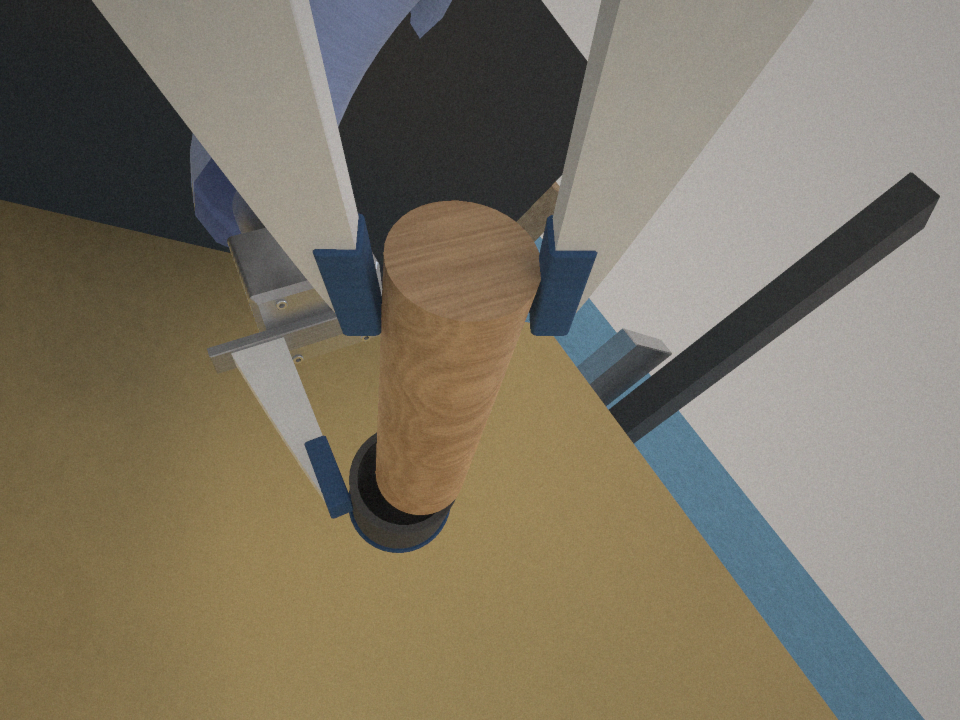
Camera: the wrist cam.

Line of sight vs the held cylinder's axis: 22 degrees
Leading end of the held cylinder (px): (420, 471)

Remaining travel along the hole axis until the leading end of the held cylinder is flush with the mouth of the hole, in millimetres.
Can't tell exactly from nearly end-on: roughly 1 to 23 mm. A side view would help.

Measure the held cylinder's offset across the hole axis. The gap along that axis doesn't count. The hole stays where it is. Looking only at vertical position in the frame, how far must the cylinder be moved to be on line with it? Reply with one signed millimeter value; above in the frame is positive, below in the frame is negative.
-1.0 mm
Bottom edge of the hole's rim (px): (402, 524)
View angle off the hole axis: 14 degrees
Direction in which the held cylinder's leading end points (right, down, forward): [-0.16, 0.53, 0.83]

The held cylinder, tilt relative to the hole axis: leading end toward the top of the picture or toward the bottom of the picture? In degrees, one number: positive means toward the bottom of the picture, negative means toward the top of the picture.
+7
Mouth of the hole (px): (405, 477)
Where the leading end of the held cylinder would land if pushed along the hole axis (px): (419, 474)
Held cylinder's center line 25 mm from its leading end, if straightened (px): (426, 450)
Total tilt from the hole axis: 7 degrees
